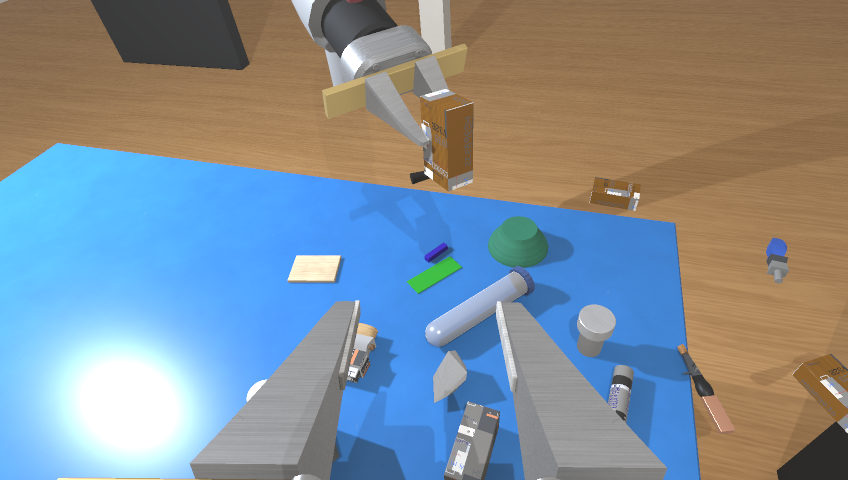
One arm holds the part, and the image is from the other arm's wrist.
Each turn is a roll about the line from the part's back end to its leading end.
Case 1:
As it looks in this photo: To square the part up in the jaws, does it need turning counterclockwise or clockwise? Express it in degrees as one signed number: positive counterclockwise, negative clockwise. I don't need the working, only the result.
5
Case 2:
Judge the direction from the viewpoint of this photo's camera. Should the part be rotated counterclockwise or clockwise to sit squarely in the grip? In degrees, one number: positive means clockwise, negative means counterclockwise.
-5
